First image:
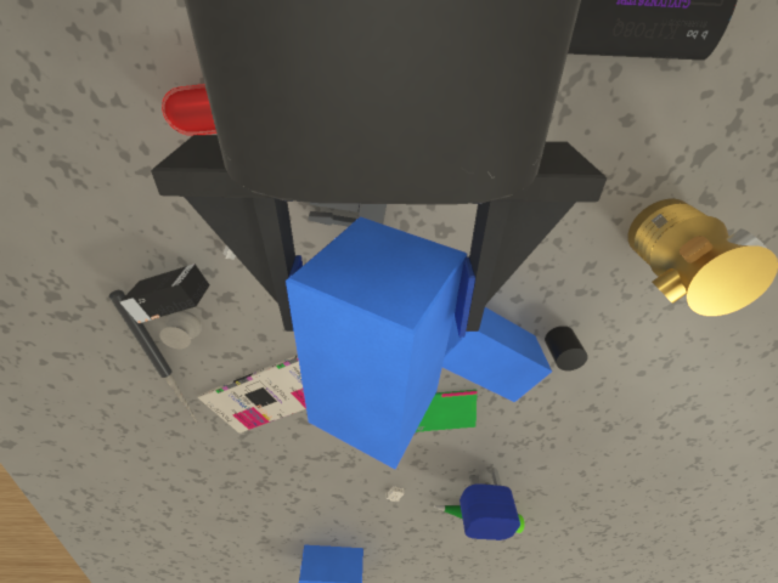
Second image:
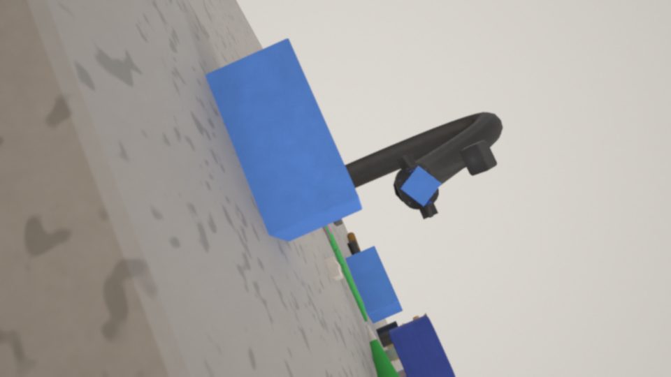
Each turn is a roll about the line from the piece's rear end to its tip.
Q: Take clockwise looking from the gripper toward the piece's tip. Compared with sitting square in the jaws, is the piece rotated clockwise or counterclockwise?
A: clockwise
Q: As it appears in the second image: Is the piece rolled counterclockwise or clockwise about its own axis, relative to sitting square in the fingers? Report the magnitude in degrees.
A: counterclockwise, 29 deg
